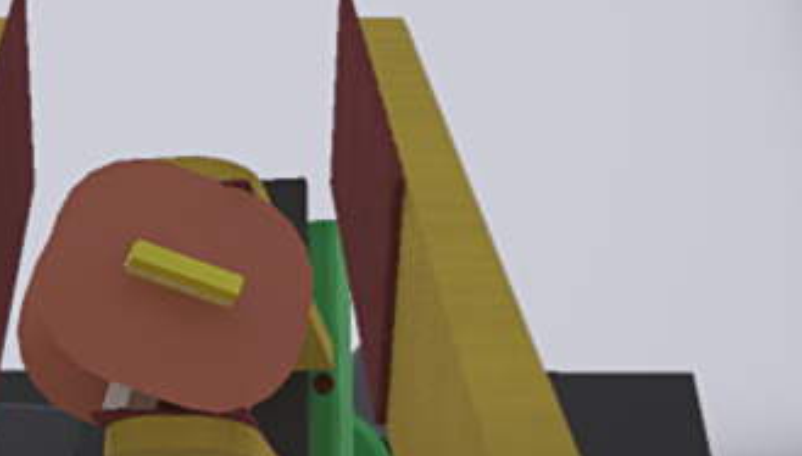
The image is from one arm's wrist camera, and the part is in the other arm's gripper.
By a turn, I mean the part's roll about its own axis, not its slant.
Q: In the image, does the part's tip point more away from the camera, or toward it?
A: toward
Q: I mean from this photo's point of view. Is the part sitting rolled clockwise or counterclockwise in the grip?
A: clockwise
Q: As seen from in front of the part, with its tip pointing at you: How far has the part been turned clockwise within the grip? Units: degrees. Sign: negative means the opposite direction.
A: 13.9
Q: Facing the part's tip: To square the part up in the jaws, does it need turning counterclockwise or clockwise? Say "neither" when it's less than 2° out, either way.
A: counterclockwise
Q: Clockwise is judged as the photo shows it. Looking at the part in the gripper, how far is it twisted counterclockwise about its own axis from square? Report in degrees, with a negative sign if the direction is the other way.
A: -13.9
